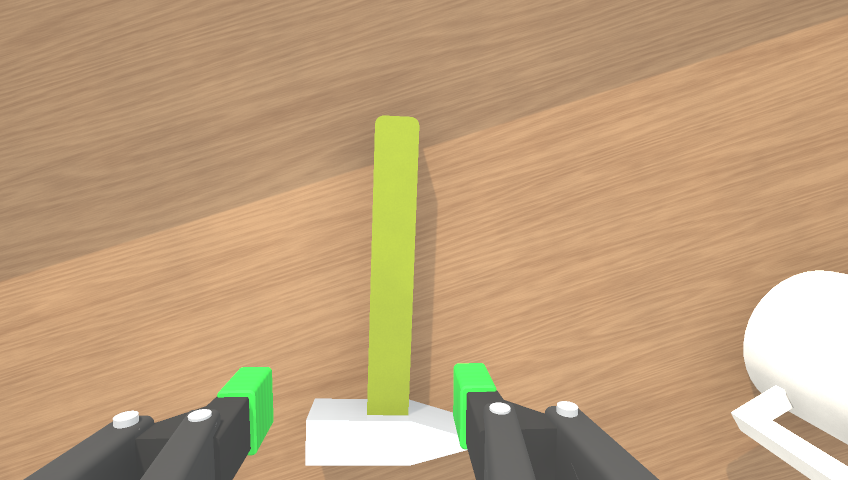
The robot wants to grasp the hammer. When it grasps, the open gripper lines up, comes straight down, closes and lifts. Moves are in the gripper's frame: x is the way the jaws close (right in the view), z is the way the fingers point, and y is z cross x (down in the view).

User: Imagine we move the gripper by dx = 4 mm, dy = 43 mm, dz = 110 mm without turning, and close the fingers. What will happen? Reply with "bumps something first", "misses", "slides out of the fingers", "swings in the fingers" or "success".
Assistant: success

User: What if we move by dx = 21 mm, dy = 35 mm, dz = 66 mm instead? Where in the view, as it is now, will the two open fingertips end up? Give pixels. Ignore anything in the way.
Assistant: (365, 402) and (480, 400)

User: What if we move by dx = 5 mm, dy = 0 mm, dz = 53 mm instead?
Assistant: (323, 335) and (450, 333)

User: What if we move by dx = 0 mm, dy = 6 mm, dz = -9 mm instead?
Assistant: (264, 431) and (457, 426)
